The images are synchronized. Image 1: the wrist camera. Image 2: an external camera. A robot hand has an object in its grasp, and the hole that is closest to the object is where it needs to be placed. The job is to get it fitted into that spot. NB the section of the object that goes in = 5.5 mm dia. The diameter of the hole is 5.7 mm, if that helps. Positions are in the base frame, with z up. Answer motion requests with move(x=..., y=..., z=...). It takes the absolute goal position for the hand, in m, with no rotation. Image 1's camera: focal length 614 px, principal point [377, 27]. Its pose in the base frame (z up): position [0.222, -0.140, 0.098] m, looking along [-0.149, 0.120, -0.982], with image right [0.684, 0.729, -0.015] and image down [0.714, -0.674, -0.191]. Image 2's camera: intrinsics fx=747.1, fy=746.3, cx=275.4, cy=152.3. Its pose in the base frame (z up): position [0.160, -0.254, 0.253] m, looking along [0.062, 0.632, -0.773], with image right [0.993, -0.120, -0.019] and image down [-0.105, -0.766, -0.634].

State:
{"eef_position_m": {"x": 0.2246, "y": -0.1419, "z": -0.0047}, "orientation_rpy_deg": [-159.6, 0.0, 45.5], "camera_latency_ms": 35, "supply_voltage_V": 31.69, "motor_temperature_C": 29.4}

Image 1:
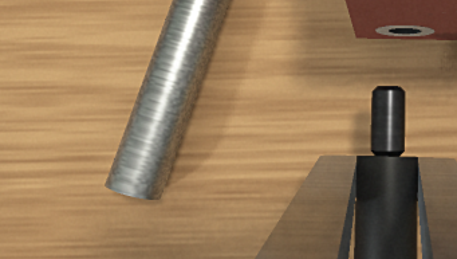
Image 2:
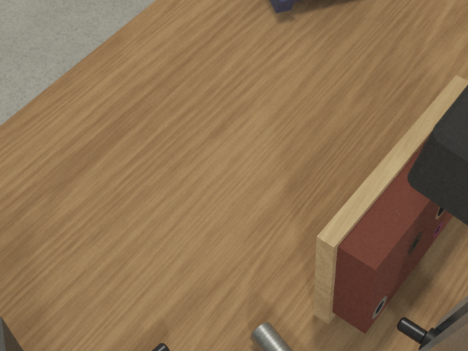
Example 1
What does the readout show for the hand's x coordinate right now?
0.2246 m
